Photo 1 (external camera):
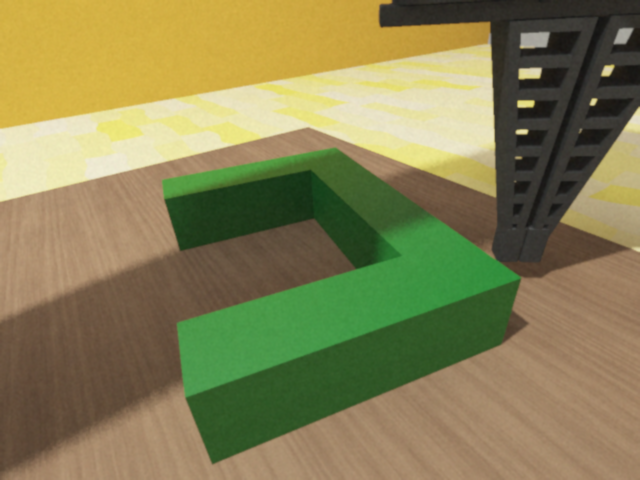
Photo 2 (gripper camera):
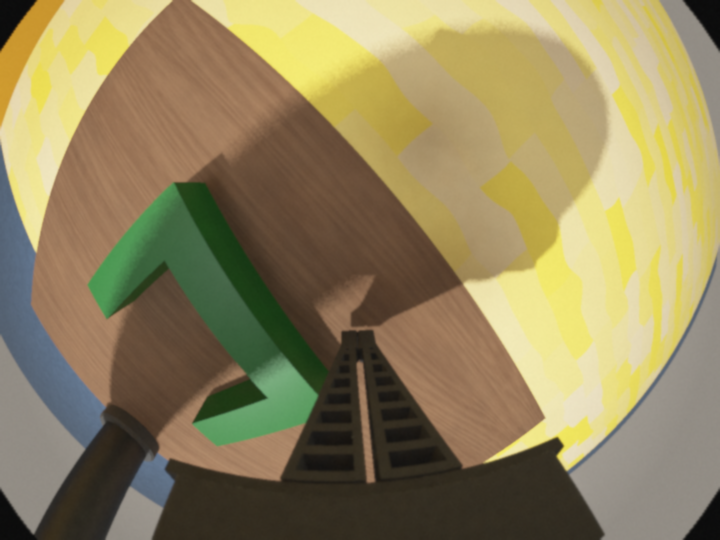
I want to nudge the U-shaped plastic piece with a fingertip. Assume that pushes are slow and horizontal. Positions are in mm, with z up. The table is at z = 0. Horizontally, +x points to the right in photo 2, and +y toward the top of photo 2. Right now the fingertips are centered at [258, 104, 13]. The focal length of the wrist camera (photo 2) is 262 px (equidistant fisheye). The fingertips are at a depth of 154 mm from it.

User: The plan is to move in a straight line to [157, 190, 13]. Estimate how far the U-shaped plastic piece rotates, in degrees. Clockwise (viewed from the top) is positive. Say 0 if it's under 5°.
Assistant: -10

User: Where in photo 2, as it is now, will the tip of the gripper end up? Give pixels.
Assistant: [182, 200]

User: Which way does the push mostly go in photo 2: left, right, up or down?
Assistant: left
